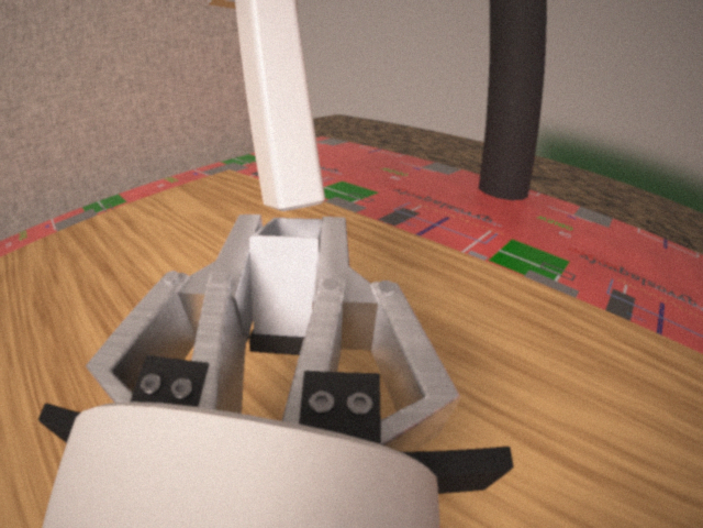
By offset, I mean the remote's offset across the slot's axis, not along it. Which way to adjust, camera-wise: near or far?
Near.
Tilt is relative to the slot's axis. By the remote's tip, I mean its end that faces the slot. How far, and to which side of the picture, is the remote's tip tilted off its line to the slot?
10° to the right
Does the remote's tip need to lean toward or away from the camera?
It needs to lean away from the camera.
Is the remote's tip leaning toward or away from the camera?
It's leaning toward the camera.
